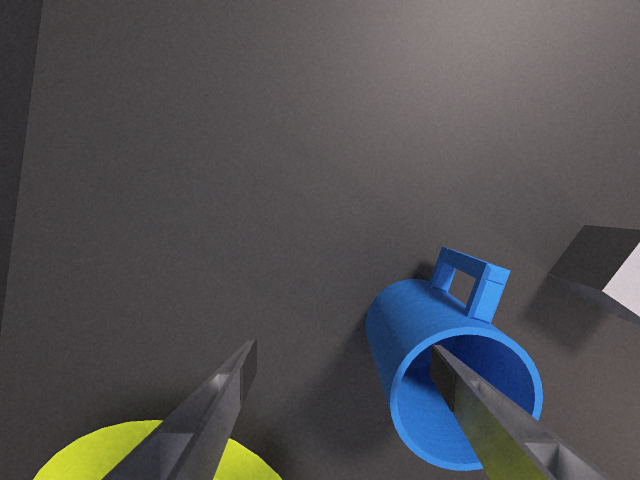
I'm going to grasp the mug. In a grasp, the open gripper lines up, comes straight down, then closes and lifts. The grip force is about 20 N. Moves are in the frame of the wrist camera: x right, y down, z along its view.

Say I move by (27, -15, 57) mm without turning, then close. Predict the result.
A finger hits the mug on the way in.

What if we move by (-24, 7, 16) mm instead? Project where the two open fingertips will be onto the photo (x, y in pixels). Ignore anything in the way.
(209, 358) and (364, 362)

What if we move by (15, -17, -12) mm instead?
(292, 318) and (482, 323)

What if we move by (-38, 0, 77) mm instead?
(217, 314) and (329, 317)

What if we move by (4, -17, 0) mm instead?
(266, 313) and (440, 317)

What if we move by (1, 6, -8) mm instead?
(256, 379) and (440, 384)

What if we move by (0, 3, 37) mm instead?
(270, 338) and (407, 342)
